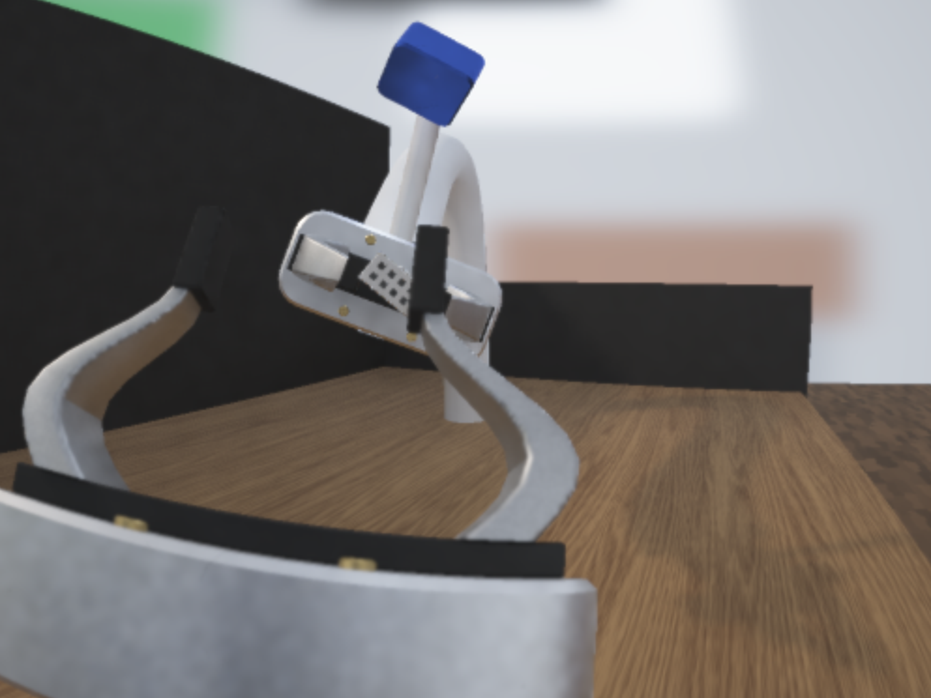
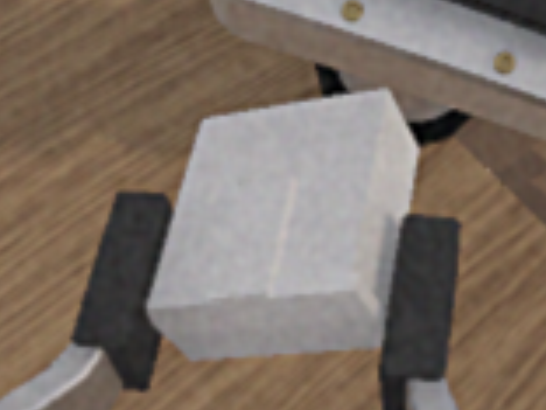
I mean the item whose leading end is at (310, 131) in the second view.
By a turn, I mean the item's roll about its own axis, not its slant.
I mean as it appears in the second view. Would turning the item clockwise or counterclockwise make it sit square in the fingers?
Clockwise

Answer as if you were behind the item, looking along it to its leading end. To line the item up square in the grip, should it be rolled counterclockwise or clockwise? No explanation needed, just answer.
Clockwise

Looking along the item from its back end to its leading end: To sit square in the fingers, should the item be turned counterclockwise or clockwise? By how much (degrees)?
Clockwise, 19°

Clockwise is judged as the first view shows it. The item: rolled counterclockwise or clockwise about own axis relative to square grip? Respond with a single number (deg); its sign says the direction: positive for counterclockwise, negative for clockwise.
-19
